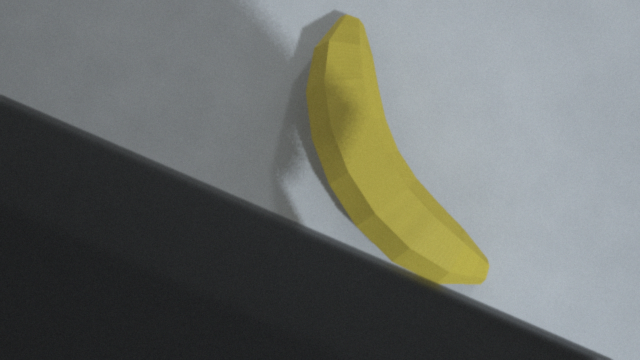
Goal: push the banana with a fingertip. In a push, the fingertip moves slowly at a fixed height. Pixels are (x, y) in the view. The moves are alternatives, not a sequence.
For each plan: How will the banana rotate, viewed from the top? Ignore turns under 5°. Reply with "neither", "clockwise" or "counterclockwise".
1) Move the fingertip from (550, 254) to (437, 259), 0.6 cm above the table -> clockwise
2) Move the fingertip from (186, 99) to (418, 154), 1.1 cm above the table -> clockwise
